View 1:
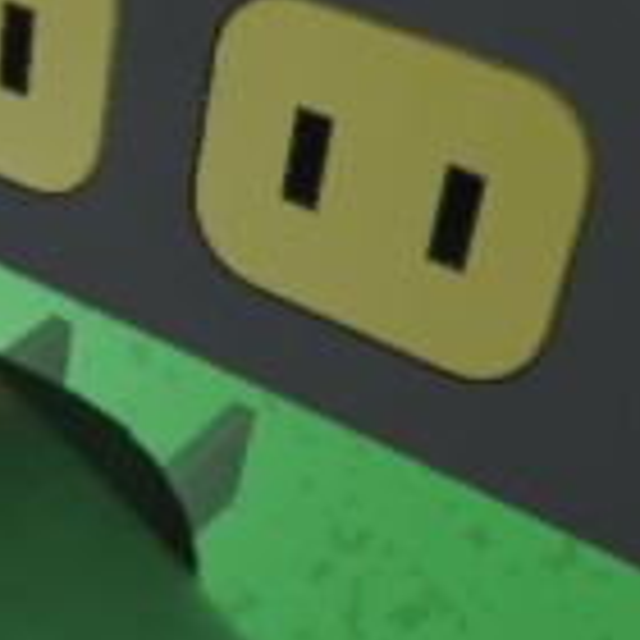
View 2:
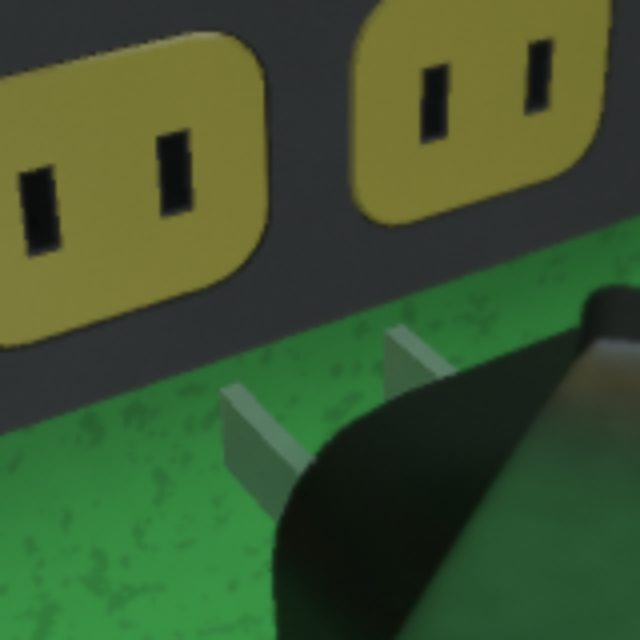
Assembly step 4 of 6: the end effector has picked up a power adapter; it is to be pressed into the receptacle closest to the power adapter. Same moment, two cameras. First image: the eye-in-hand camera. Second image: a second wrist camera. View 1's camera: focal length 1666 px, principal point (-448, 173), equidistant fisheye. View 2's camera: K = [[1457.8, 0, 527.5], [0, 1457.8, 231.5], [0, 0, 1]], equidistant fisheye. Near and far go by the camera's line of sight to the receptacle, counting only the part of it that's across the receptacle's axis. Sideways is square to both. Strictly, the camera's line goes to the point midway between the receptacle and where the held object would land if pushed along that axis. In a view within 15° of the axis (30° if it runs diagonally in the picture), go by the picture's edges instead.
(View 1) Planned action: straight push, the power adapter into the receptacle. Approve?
Yes. It's lined up and straight, so guide it straight in.
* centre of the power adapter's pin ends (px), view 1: (147, 401)
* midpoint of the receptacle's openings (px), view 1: (380, 188)
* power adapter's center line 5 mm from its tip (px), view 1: (102, 440)
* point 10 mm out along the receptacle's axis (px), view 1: (324, 240)
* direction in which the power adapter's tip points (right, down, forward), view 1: [0.75, -0.35, 0.56]
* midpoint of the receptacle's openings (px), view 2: (108, 192)
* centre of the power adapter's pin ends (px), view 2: (311, 391)
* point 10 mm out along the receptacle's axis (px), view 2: (158, 243)
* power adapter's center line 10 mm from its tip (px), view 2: (393, 470)
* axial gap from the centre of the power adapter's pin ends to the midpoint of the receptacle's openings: 34.2 mm
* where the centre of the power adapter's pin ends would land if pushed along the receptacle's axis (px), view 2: (108, 188)
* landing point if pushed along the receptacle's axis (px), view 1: (379, 193)
